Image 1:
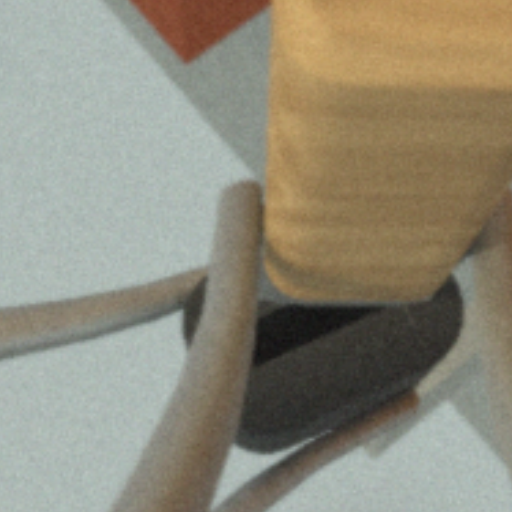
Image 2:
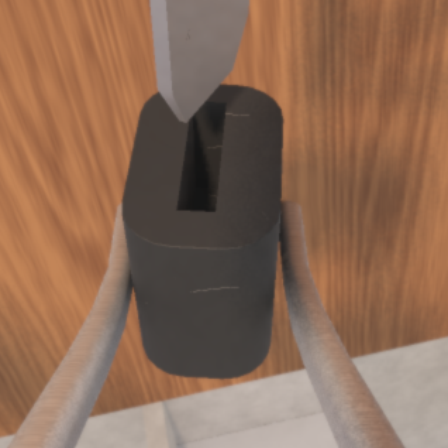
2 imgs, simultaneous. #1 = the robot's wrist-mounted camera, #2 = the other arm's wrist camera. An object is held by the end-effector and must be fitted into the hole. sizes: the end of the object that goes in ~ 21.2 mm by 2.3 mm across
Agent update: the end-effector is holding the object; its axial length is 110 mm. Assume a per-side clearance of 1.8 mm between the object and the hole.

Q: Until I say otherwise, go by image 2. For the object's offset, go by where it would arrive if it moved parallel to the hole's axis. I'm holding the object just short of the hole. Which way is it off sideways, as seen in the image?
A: Right.
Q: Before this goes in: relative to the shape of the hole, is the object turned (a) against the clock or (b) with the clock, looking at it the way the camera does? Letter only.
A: b
